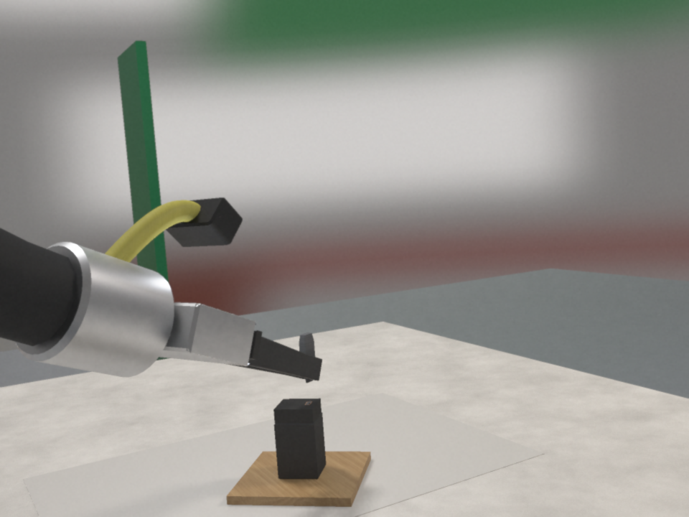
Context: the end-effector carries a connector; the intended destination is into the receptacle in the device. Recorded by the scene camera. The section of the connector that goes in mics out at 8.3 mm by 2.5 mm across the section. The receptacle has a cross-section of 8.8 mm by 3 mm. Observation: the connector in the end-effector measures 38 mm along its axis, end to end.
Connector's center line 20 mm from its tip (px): x=307, y=356

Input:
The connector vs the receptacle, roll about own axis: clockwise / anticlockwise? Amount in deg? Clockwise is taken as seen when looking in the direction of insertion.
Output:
Can't tell exactly from this view: somewhere between 44 degrees clockwise and 0 degrees. A closer look or another angle would help.
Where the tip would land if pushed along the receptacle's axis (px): x=311, y=401
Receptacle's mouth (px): x=308, y=403
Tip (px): x=309, y=381

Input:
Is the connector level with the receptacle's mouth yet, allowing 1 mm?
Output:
No

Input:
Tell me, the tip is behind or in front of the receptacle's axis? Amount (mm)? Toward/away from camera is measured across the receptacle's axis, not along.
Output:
Can't tell exactly from this view: probably between 3 mm in front and 8 mm behind. I'd look again from closer, or from another side.
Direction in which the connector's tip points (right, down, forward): [0.07, 0.99, 0.10]
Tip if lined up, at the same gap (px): x=306, y=383

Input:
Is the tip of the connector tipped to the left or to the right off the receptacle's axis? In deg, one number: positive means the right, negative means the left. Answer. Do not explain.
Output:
0
